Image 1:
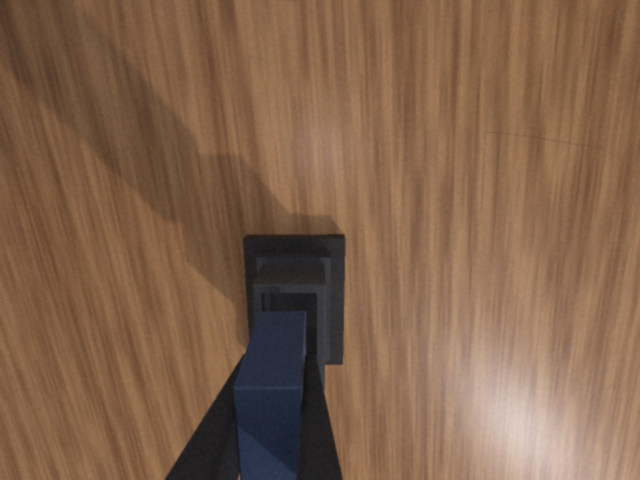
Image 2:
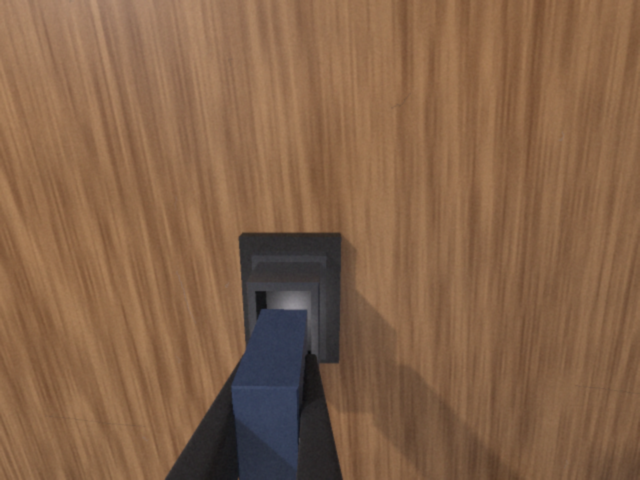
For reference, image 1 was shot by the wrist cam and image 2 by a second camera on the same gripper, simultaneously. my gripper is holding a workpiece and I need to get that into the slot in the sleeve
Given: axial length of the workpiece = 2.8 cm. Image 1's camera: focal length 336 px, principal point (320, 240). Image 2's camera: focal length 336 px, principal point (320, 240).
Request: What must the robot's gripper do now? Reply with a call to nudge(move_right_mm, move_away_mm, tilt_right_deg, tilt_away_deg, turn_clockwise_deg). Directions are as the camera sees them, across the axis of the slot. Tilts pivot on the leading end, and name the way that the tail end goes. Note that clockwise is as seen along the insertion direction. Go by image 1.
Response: nudge(1.0, -0.3, -1, 0, 0)

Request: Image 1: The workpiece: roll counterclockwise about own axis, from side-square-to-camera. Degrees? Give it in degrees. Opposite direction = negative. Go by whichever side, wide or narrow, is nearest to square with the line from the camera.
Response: 9
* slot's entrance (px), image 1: (290, 340)
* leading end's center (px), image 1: (284, 355)
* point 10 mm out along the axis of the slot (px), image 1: (287, 362)
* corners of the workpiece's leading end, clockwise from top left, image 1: (259, 310), (305, 310), (306, 396), (264, 396)
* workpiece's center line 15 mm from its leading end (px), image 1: (277, 396)
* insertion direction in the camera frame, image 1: [0.00, -0.25, 0.97]
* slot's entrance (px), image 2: (284, 339)
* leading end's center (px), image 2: (285, 353)
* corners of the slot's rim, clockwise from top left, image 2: (255, 291), (310, 291), (311, 383), (260, 383)
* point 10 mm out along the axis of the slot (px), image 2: (280, 361)
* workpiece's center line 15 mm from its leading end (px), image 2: (277, 394)
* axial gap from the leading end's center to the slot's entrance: 6.7 mm
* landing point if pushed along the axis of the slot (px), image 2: (288, 338)
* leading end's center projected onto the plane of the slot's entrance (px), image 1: (286, 341)

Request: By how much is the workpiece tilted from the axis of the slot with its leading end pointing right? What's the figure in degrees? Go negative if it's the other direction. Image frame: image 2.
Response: 1
